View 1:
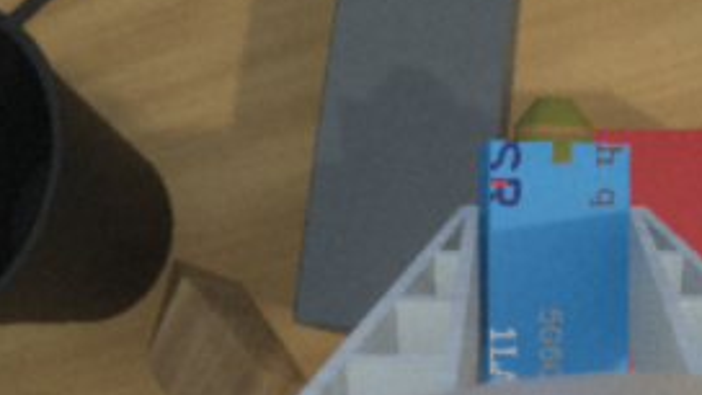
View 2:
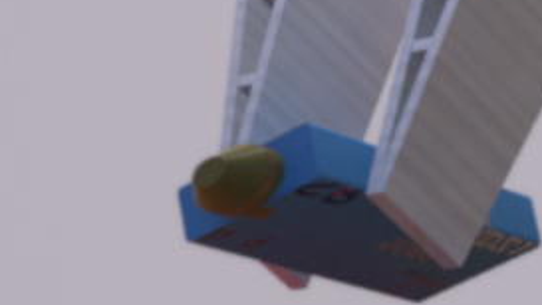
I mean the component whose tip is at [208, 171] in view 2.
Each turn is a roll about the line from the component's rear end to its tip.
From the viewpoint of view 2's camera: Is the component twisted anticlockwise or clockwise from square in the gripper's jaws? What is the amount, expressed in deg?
anticlockwise, 15 deg

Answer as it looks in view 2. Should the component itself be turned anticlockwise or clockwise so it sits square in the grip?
clockwise

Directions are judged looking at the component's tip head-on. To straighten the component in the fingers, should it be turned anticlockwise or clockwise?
clockwise

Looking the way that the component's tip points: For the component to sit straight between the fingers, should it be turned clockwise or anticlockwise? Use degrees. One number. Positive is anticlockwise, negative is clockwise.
+15
